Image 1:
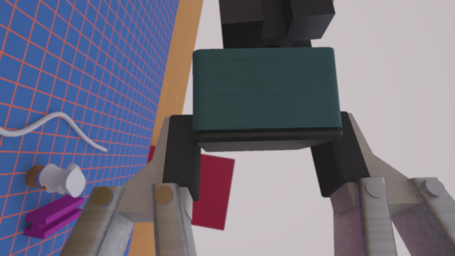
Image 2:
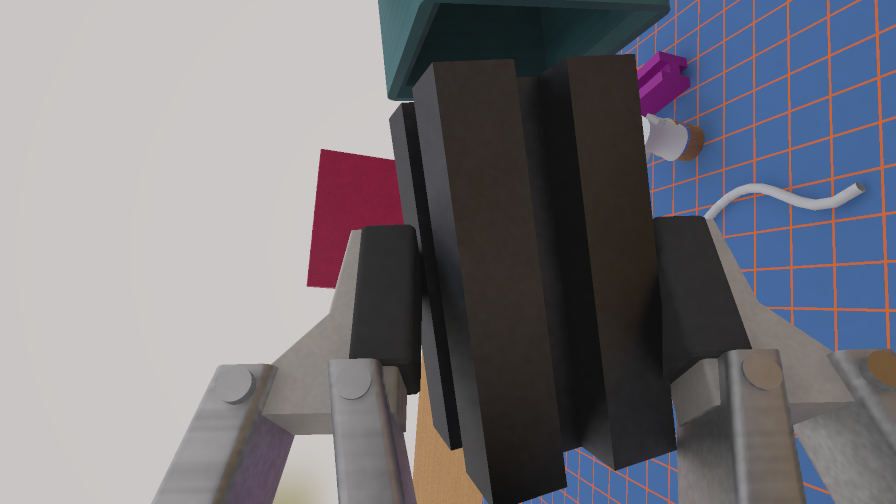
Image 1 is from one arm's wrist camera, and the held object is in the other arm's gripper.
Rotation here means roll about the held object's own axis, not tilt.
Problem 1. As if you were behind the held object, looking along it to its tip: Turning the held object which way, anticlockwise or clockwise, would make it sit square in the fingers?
anticlockwise
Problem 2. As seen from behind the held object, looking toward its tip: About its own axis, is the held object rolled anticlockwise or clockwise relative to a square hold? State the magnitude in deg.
19° clockwise
